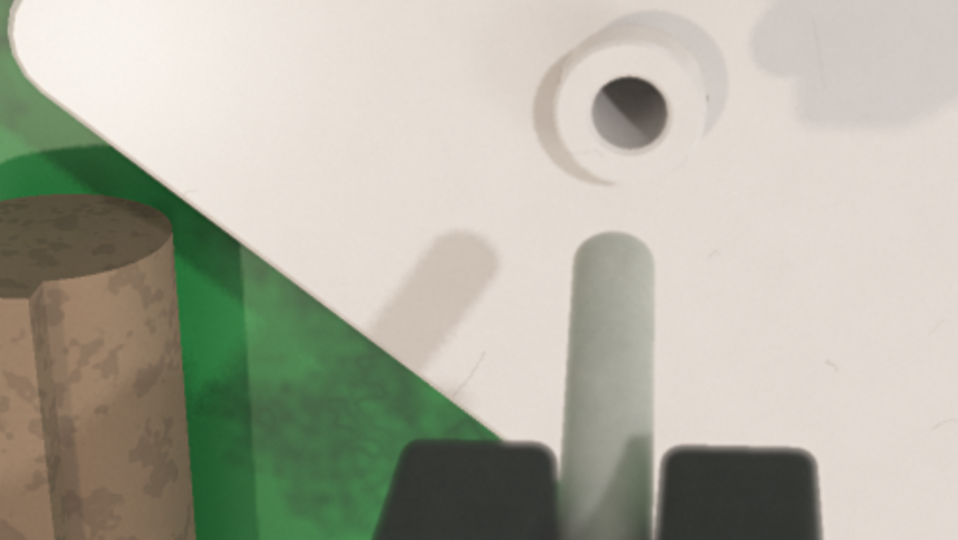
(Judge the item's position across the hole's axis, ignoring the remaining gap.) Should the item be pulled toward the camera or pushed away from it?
pulled
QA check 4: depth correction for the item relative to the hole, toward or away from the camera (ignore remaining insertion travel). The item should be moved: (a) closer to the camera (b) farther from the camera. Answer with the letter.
a
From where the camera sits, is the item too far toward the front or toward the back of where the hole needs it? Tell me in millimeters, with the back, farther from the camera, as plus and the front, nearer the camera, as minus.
+3.4 mm
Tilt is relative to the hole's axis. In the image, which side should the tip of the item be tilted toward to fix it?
Right
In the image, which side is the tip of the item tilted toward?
Left
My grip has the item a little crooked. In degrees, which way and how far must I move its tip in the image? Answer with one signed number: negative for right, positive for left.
-4°
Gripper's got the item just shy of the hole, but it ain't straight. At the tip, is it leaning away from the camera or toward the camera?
Toward
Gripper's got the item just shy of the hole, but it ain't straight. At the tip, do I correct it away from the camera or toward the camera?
Away
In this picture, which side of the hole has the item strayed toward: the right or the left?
It has strayed toward the right.
